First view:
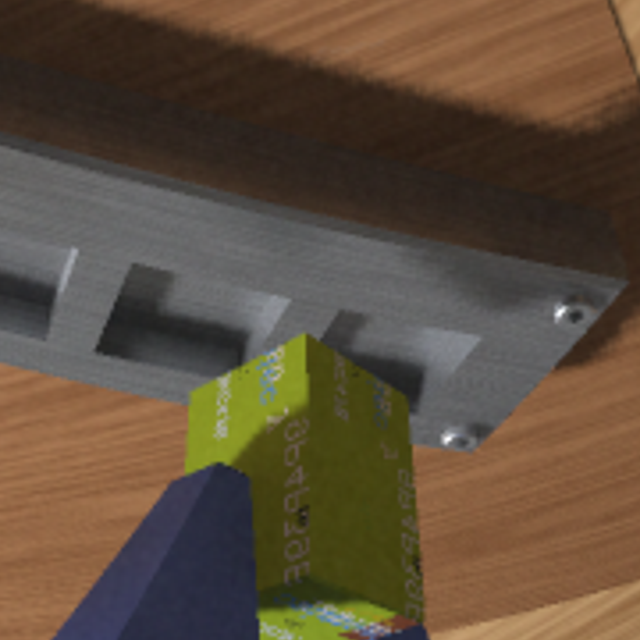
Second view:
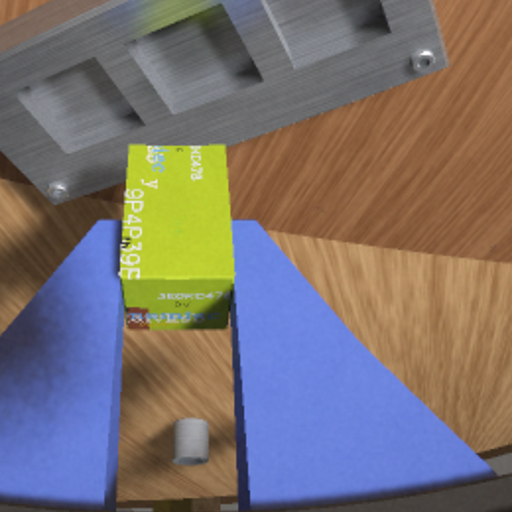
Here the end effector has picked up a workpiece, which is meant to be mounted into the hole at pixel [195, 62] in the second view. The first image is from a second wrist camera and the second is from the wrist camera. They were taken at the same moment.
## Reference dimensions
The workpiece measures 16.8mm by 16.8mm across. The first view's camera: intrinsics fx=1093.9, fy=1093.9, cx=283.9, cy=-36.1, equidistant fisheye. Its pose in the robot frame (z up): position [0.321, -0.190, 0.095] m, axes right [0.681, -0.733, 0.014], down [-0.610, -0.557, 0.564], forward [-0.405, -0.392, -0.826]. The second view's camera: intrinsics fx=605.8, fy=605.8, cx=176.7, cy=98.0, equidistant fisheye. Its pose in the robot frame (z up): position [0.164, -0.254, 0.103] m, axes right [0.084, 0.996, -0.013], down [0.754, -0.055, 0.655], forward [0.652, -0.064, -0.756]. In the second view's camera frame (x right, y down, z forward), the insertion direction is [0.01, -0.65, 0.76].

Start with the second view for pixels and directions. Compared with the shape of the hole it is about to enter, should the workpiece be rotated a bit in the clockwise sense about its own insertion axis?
No

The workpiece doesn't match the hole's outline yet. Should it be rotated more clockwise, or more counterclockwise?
It should be rotated more counterclockwise.

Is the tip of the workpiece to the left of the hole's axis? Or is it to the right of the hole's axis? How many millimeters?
3.4 mm left

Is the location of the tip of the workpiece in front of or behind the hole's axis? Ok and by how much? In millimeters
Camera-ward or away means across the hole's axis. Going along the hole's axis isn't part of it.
14.9 mm behind

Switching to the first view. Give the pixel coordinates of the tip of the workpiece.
[299, 393]

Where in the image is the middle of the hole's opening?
[188, 327]

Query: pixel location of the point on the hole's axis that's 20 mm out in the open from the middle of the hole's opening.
[180, 466]

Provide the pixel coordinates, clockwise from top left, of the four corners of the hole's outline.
[131, 262], [291, 298], [238, 383], [93, 352]

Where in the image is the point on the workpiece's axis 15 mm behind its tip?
[300, 512]

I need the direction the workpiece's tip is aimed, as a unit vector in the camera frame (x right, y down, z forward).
[0.00, -0.56, 0.83]

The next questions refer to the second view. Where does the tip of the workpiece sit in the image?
[177, 175]

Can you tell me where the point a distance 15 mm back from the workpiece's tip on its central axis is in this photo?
[177, 241]

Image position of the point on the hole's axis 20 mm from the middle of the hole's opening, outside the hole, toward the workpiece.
[197, 138]

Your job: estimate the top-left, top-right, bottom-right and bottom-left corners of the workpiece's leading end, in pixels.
[129, 143], [225, 143], [220, 204], [134, 204]

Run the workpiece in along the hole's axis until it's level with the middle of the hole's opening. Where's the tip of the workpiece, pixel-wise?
[178, 121]

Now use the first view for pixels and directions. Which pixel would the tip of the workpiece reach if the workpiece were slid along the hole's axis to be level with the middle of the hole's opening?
[296, 289]

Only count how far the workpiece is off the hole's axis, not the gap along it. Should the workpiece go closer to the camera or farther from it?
Farther
